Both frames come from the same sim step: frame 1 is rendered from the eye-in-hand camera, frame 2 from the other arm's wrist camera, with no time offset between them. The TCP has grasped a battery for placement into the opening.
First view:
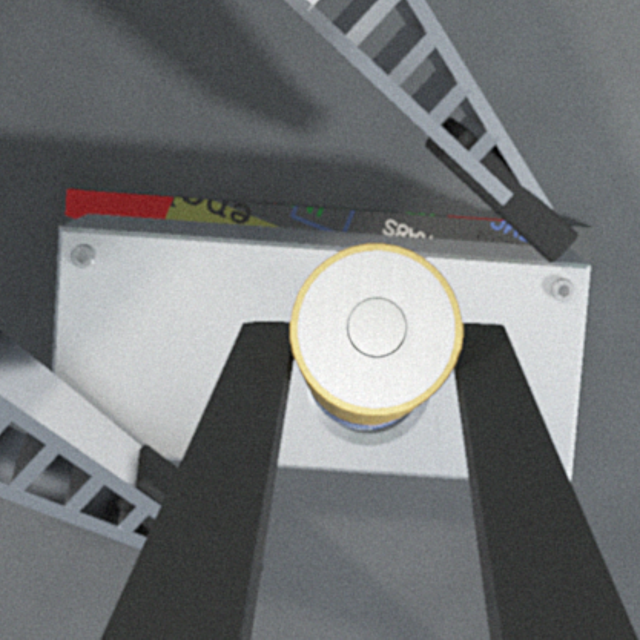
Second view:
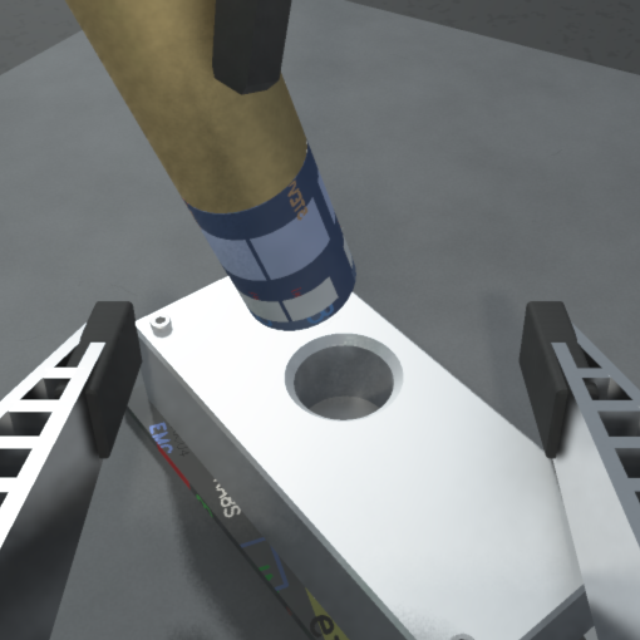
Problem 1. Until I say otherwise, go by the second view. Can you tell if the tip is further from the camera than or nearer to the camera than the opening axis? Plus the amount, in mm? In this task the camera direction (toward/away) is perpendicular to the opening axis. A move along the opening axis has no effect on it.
8.0 mm nearer
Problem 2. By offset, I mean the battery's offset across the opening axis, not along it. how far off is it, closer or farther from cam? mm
closer, 8.0 mm
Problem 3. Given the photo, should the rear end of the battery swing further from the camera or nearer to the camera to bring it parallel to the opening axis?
further
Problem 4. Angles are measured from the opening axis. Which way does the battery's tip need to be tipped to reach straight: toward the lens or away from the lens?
Toward the lens, by 11°.
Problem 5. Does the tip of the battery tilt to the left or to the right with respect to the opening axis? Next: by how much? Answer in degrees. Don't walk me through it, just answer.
14° right
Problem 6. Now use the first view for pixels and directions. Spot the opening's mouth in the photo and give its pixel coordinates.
(369, 385)
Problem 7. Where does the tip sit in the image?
(365, 370)
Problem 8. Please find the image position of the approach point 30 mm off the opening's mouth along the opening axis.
(370, 425)
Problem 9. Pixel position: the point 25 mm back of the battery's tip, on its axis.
(368, 358)
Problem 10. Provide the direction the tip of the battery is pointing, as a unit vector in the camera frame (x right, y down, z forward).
[-0.04, 0.22, 0.98]
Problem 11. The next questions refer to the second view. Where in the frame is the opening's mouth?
(343, 375)
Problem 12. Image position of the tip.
(300, 283)
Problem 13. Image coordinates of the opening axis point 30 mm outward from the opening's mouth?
(342, 269)
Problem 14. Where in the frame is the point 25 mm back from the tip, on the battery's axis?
(255, 190)
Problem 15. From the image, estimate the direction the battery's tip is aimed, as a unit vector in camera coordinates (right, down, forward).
[0.24, 0.54, 0.81]
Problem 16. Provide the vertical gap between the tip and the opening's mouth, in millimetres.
33.7
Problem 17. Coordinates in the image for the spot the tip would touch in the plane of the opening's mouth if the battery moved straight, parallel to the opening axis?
(307, 404)
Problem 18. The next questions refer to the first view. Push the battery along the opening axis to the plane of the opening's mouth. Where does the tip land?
(364, 332)
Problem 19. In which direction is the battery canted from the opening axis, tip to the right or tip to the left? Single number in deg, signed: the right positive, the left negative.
-1
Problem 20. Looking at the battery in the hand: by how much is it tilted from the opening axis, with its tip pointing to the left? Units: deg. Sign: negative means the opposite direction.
1
